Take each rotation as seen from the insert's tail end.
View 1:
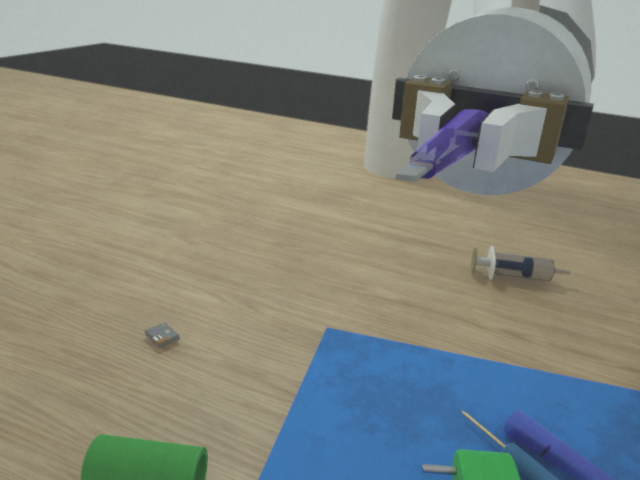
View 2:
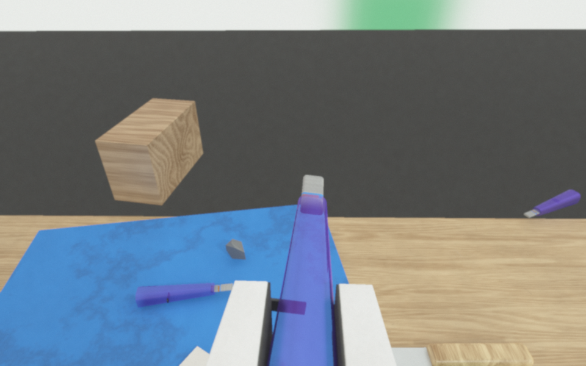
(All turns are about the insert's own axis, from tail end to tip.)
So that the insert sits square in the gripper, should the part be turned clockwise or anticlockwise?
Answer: anticlockwise
